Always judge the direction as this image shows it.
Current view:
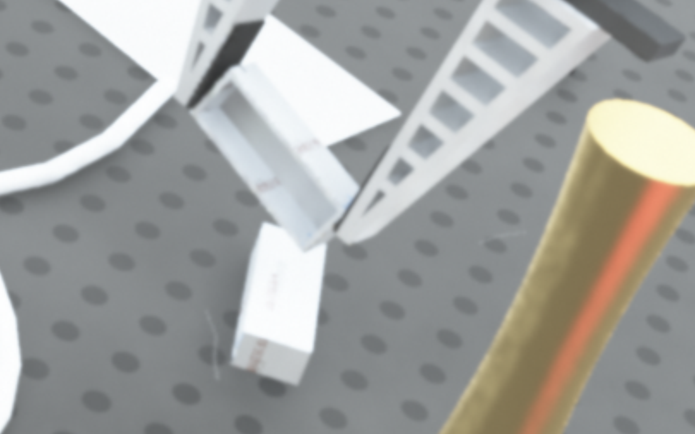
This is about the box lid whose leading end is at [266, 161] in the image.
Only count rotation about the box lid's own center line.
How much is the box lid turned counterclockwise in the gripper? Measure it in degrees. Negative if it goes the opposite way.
-13
